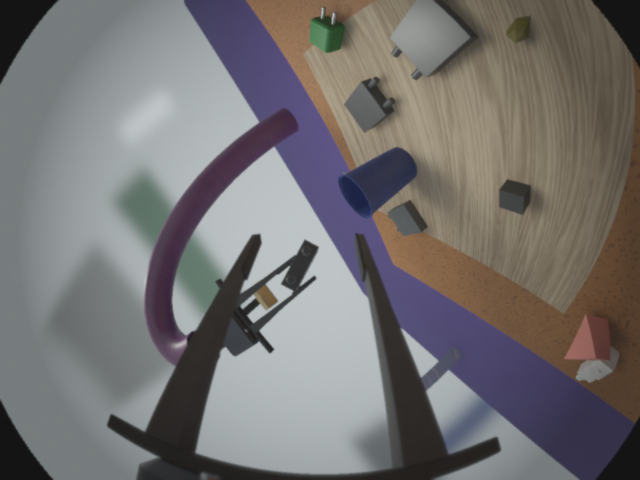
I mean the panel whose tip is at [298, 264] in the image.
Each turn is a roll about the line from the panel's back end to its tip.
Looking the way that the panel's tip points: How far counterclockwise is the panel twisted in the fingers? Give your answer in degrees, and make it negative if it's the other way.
-24
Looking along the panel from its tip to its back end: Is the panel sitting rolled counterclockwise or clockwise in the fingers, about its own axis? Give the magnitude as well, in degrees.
24° counterclockwise
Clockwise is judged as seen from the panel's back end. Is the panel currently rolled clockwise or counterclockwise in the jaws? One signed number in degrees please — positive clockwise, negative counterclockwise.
+24
